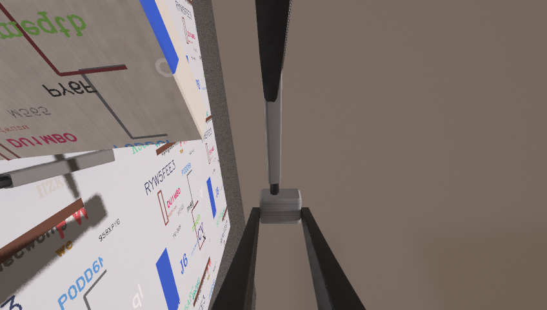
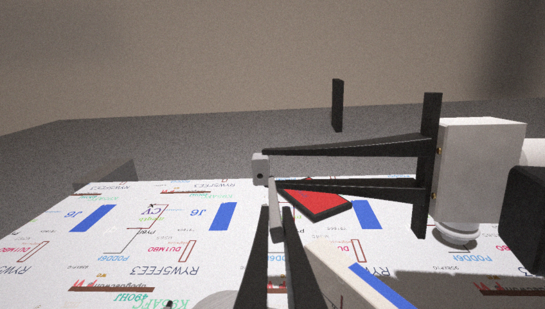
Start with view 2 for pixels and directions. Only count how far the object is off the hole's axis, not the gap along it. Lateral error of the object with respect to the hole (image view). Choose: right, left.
Right
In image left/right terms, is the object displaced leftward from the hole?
No
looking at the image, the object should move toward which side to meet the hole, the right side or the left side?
the left side
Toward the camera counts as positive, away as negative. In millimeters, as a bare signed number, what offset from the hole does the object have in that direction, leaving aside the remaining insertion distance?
1.0
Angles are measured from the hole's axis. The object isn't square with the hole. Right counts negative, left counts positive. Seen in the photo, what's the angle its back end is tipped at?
-2°
